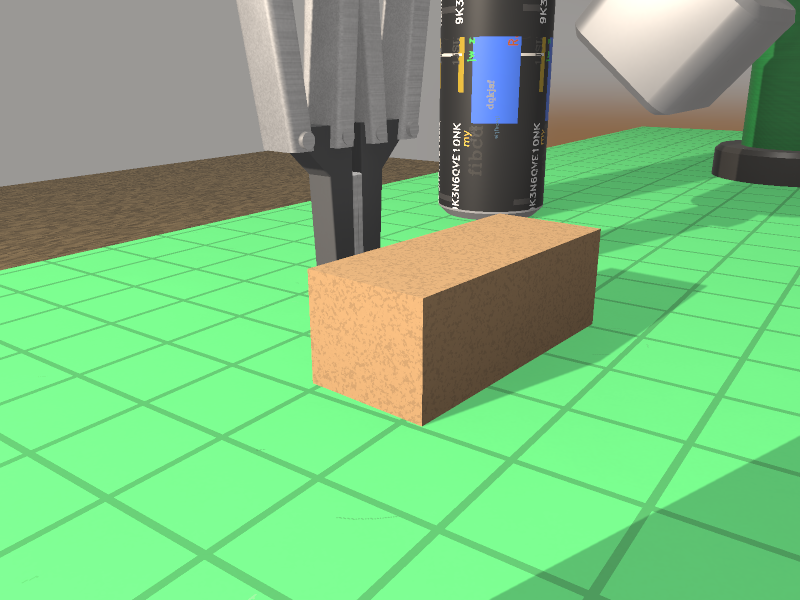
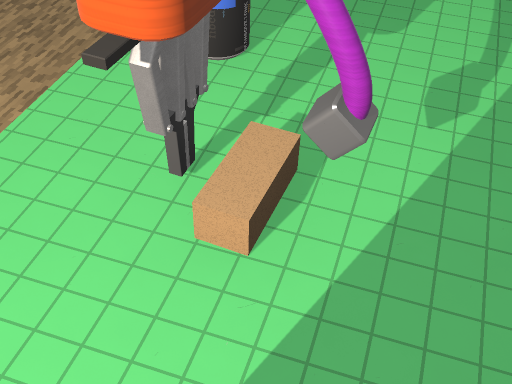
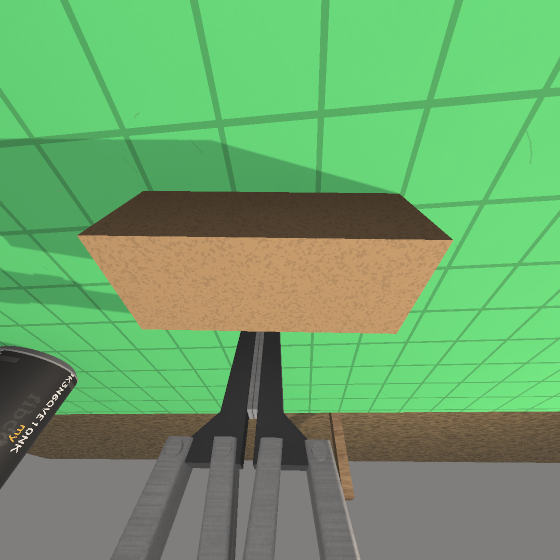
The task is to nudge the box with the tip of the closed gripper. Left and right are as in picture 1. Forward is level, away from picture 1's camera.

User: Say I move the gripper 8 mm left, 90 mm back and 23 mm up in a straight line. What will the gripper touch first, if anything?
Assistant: The box
